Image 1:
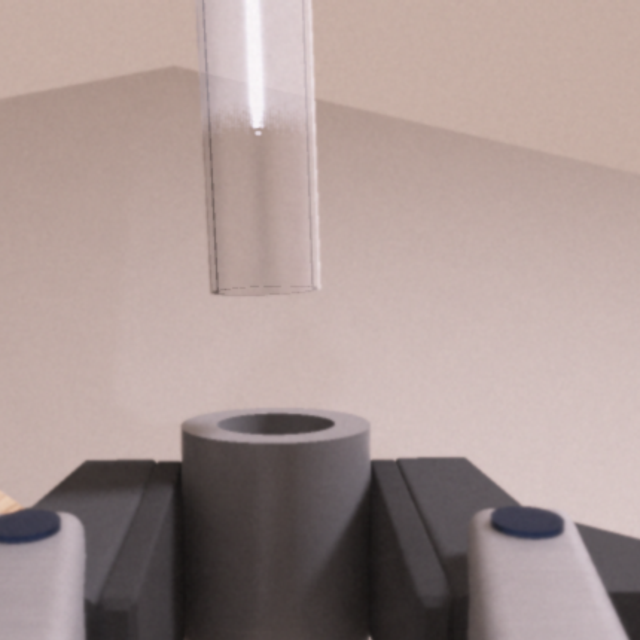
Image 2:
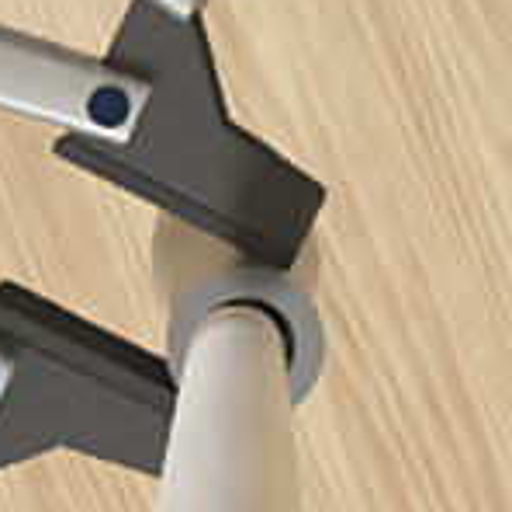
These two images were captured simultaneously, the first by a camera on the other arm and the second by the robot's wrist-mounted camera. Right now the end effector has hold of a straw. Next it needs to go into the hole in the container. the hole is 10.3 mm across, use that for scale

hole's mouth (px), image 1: [275, 423]
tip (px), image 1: [265, 290]
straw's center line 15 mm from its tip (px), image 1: [257, 105]
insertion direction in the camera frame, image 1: [0.00, 0.99, 0.11]
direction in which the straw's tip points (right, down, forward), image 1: [0.04, 0.99, 0.16]
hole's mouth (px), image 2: [245, 346]
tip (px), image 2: [236, 352]
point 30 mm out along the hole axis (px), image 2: [253, 407]
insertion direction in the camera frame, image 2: [-0.04, -0.17, 0.98]
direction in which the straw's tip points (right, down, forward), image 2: [-0.02, -0.12, 0.99]
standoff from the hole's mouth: 11.6 mm
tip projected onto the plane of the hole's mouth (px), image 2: [234, 331]
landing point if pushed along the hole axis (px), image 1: [266, 427]
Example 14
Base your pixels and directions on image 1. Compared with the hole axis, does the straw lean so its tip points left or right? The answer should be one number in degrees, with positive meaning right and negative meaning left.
2
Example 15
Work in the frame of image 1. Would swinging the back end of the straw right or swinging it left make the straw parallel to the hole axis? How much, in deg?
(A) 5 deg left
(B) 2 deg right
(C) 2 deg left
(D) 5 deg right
B
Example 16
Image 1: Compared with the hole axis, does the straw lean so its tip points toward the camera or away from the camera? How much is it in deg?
away, 2 deg
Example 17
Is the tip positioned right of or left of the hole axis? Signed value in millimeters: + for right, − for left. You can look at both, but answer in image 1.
-0.8
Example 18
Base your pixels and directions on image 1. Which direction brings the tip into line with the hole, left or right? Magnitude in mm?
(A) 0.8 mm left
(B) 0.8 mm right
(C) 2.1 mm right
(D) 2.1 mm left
B
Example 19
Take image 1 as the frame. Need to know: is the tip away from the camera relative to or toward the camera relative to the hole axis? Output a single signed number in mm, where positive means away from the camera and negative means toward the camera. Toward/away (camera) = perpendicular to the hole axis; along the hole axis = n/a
-1.8
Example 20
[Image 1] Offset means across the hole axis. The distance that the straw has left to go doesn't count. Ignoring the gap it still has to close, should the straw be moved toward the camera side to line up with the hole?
No
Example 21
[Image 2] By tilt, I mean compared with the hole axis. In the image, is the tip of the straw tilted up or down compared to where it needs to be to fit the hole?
down
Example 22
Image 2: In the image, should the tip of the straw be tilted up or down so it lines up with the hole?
up
